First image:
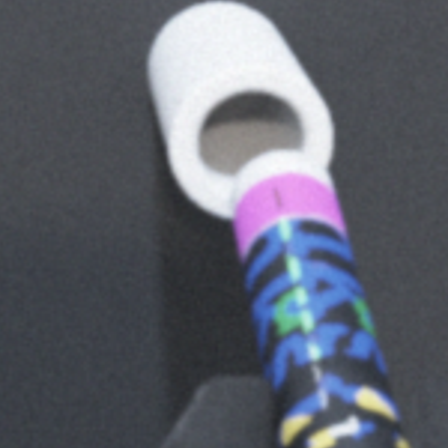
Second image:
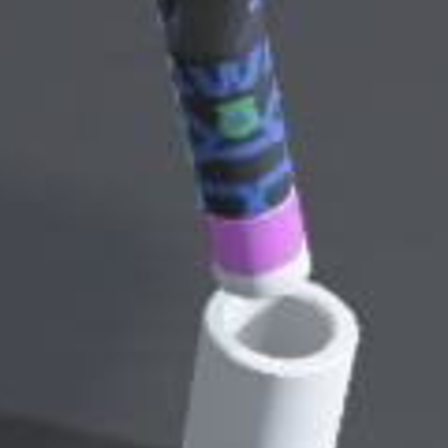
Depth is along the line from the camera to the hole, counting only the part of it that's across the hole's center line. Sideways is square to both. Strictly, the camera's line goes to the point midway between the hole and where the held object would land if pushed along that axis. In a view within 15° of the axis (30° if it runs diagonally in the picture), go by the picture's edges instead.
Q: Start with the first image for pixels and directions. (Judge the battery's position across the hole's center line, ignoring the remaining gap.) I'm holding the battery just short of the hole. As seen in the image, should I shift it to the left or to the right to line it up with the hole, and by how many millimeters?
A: To the left, 0.6 mm
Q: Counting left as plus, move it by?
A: 0.6 mm
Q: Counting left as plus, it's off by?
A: -0.6 mm
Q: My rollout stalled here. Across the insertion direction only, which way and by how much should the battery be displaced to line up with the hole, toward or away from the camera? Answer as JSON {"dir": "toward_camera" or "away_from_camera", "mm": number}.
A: {"dir": "toward_camera", "mm": 3.2}
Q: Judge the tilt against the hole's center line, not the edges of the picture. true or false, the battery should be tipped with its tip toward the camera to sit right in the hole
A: false
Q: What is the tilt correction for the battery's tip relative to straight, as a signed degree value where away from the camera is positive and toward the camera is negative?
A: +16°
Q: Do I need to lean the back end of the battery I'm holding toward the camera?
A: Yes.
